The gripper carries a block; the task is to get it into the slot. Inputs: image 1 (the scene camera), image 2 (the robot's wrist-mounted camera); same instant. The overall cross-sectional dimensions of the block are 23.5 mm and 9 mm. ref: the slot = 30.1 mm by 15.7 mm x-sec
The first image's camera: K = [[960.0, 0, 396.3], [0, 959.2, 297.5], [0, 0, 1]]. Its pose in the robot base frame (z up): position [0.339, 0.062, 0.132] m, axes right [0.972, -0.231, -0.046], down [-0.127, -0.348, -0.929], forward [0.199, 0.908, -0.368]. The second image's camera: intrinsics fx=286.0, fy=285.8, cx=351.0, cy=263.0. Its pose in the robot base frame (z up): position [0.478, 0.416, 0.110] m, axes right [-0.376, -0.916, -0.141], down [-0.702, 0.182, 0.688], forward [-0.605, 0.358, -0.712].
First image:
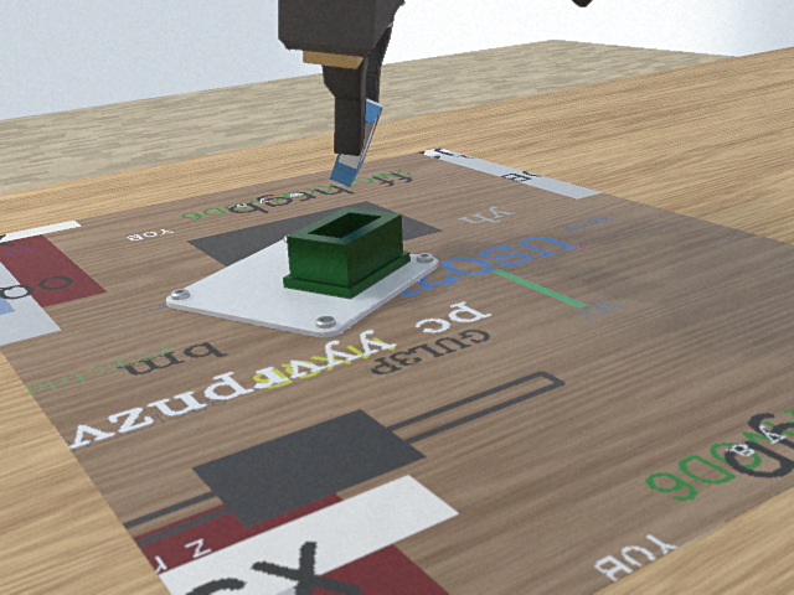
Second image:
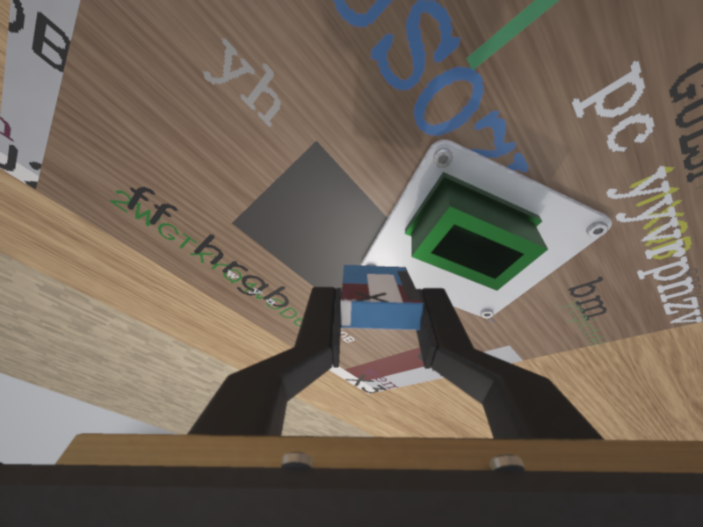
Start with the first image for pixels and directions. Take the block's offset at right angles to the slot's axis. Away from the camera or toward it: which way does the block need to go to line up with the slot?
toward
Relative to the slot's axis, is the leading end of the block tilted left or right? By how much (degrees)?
Left, 20.9°
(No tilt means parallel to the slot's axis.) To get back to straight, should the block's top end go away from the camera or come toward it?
Away
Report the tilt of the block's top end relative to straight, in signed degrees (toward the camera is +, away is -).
+13.2°
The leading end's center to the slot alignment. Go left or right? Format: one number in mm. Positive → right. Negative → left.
-1.6
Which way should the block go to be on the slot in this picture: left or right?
left
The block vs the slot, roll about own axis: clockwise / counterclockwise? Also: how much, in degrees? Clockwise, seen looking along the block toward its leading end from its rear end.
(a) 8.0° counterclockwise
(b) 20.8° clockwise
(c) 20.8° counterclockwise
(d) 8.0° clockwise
c
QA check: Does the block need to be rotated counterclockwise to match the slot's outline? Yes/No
No
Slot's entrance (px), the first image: (345, 224)
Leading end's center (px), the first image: (345, 172)
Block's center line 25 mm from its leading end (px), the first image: (364, 119)
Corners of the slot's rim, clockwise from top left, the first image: (306, 233), (349, 212), (382, 216), (341, 238)
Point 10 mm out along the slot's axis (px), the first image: (343, 199)
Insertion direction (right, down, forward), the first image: [0.05, 0.93, 0.37]
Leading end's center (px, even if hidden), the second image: (373, 276)
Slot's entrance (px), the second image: (476, 253)
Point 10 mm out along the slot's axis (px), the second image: (481, 272)
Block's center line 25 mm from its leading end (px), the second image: (379, 308)
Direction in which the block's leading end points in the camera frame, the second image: [0.00, -0.35, 0.94]
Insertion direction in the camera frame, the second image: [0.14, -0.69, 0.71]
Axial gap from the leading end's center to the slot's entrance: 10.7 mm
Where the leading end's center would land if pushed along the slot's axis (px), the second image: (376, 257)
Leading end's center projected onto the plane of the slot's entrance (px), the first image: (347, 197)
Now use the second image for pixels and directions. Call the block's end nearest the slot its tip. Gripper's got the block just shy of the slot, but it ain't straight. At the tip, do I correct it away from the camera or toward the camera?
Toward
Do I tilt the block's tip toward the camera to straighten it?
Yes.
